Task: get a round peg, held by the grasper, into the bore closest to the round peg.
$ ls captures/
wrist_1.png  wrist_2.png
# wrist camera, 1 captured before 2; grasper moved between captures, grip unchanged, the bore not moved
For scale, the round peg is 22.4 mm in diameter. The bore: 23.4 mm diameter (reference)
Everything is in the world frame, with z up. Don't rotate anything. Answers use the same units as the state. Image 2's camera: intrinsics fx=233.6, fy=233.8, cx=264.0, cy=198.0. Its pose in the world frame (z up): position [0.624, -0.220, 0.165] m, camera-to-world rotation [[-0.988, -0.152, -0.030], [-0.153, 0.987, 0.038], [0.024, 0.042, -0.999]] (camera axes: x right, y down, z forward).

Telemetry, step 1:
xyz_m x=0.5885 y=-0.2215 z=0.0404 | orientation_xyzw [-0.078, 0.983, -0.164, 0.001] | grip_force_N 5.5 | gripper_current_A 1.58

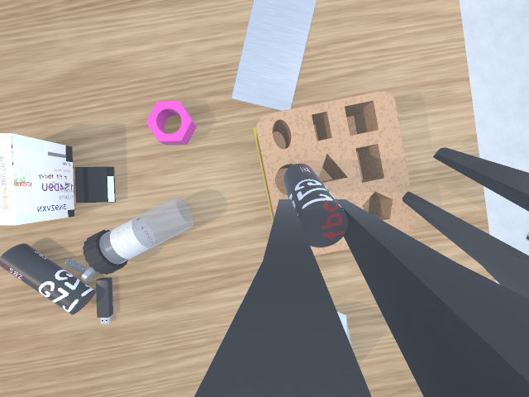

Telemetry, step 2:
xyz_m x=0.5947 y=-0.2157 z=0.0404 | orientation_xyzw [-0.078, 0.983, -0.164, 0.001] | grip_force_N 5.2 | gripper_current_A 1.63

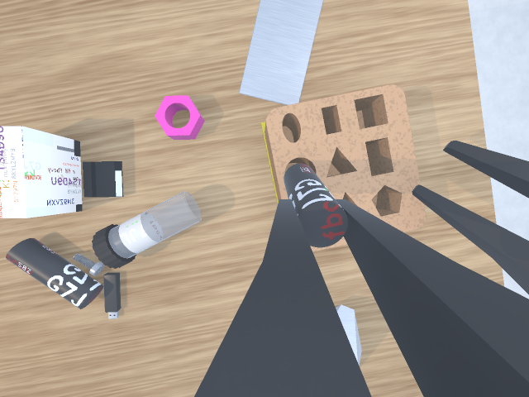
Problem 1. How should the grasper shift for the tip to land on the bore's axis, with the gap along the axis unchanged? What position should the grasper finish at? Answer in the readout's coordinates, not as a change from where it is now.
x=0.5937 y=-0.2201 z=0.0404
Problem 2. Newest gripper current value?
1.63 A
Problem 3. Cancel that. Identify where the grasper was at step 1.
x=0.5885 y=-0.2215 z=0.0404
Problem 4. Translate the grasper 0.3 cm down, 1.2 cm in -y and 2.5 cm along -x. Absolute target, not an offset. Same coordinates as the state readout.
x=0.5697 y=-0.2277 z=0.0374
